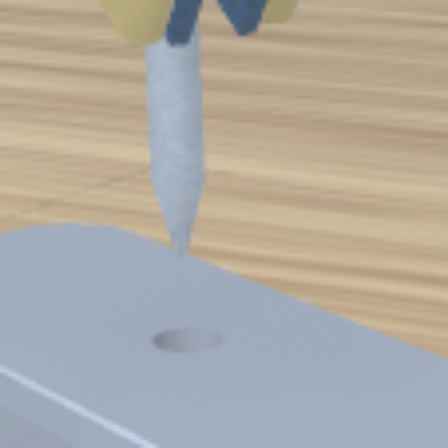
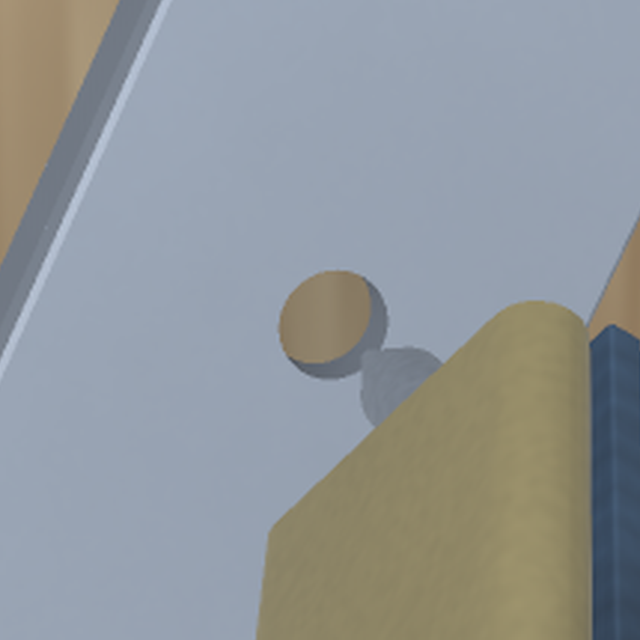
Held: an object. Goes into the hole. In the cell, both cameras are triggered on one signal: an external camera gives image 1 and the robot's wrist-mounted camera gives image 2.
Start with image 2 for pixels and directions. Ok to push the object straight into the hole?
Yes. It's lined up and straight, so guide it straight in.
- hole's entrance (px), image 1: [188, 339]
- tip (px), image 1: [181, 257]
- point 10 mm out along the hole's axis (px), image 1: [183, 235]
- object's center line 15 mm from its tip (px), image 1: [174, 97]
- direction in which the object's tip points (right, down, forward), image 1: [0.05, 0.97, 0.22]
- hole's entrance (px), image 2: [333, 325]
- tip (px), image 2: [368, 356]
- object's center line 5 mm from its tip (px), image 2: [393, 380]
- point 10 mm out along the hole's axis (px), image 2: [381, 370]
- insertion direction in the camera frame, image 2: [-0.31, -0.26, 0.92]
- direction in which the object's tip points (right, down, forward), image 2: [-0.30, -0.25, 0.92]
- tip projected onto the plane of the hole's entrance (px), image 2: [331, 321]
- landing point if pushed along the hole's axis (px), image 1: [184, 340]
